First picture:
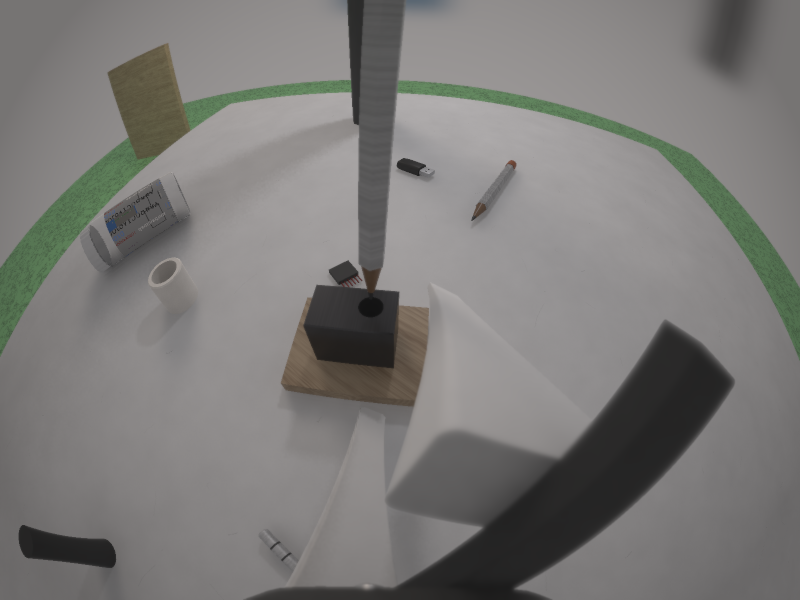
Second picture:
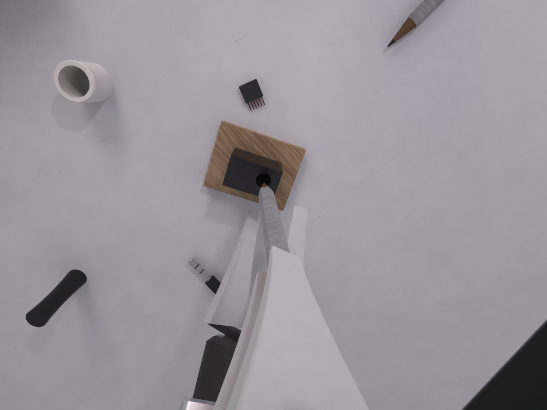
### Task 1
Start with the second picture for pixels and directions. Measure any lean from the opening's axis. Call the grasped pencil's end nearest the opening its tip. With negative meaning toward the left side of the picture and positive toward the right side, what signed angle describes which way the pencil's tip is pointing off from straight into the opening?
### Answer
-3°

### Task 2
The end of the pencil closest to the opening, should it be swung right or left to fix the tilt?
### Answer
It should be swung right.

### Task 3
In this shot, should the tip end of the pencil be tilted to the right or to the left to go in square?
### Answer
It should be tilted to the right.
